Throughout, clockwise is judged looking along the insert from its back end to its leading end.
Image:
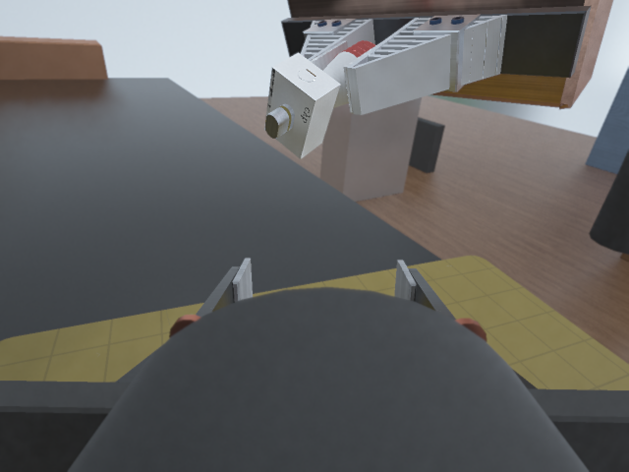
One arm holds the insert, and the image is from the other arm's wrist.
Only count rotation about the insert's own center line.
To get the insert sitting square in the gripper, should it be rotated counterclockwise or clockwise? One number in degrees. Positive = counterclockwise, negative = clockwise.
-30
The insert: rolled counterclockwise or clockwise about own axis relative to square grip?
Counterclockwise
